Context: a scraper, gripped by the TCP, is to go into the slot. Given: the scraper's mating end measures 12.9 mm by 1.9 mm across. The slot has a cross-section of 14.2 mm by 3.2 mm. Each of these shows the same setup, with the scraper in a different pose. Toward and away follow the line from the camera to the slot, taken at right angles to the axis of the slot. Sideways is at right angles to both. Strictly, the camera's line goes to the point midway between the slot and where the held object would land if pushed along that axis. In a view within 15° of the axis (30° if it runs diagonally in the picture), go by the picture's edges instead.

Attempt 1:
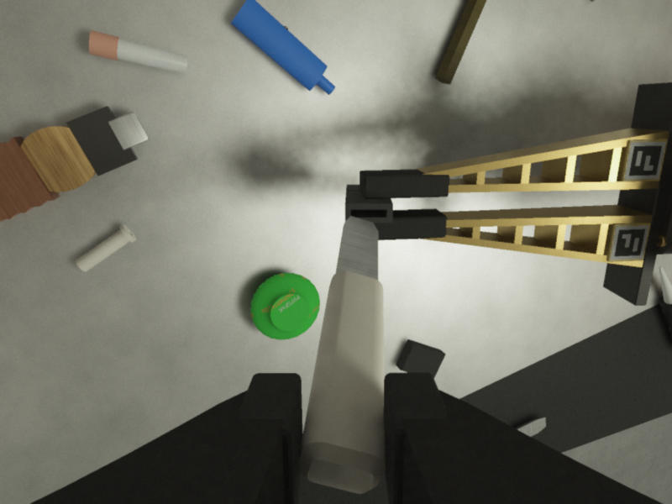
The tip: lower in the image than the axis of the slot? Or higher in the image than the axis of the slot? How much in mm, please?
0.8 mm lower

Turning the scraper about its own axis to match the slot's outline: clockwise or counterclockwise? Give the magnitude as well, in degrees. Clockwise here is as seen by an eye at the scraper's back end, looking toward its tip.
17 degrees counterclockwise

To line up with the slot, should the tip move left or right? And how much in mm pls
3.0 mm right
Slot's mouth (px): [368, 213]
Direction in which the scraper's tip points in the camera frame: [0.08, -0.47, 0.88]

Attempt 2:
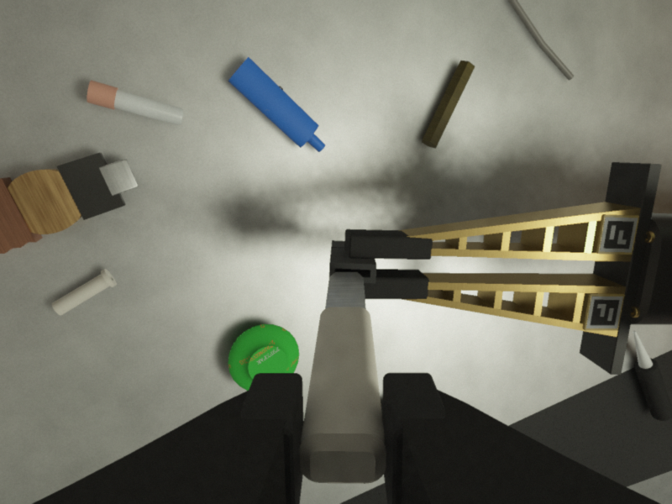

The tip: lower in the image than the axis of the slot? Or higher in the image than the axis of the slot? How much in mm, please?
0.2 mm higher

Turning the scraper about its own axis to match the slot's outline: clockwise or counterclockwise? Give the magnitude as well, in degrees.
3 degrees clockwise

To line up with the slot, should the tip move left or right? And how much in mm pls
2.6 mm right
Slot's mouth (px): [352, 272]
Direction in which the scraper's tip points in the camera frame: [0.03, -0.26, 0.96]

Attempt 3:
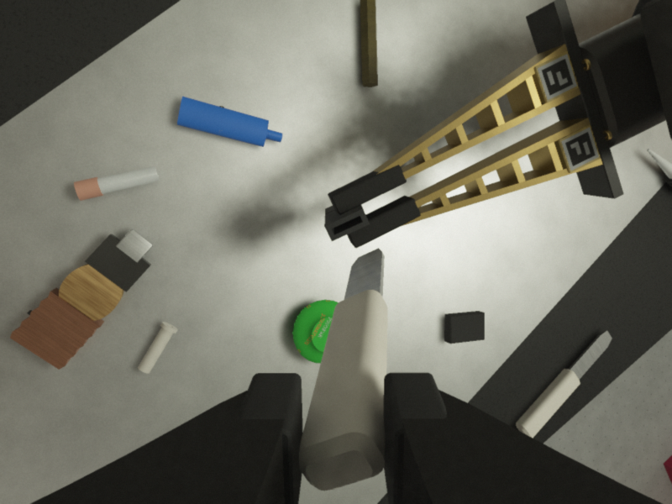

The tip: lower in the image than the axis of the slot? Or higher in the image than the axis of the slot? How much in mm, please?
4.9 mm lower

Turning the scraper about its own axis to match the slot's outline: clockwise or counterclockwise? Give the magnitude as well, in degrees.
3 degrees clockwise

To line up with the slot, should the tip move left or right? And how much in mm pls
7.5 mm left
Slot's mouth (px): [347, 225]
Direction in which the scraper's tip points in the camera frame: [0.11, -0.34, 0.93]

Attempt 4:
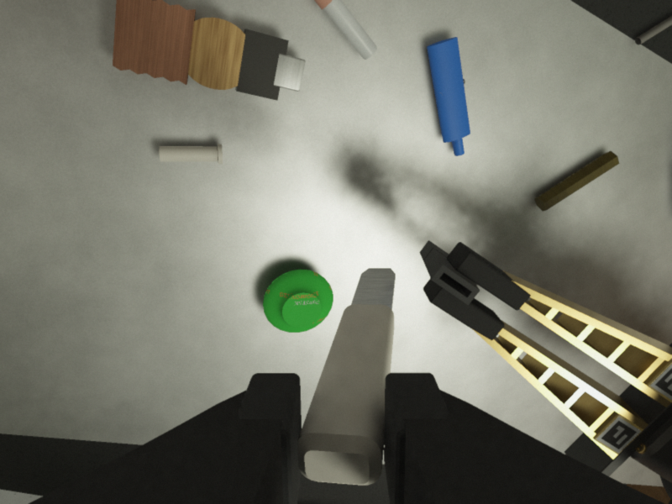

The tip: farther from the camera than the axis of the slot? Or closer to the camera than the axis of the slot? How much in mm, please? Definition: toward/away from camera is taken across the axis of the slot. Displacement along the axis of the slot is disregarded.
18.5 mm closer

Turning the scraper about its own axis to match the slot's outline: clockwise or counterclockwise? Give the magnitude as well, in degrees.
37 degrees clockwise

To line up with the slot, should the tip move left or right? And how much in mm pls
26.3 mm right
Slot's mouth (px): [455, 285]
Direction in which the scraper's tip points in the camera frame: [0.16, -0.28, 0.95]

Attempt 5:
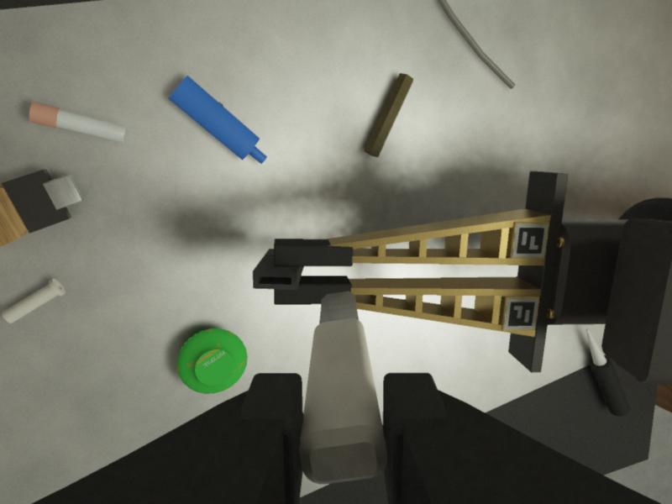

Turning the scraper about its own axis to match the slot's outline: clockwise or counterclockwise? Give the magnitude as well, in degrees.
10 degrees clockwise

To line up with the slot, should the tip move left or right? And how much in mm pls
26.7 mm left
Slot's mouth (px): [274, 280]
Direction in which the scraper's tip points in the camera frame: [0.00, -0.18, 0.98]

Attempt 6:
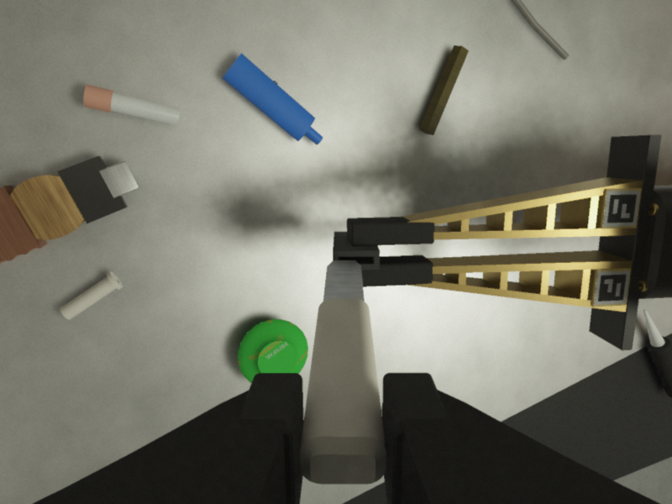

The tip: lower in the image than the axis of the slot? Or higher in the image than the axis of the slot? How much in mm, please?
0.2 mm higher

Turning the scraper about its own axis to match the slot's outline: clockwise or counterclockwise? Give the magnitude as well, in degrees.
0 degrees

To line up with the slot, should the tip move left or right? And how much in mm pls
4.9 mm right
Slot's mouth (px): [356, 260]
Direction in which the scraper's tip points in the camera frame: [0.02, -0.31, 0.95]
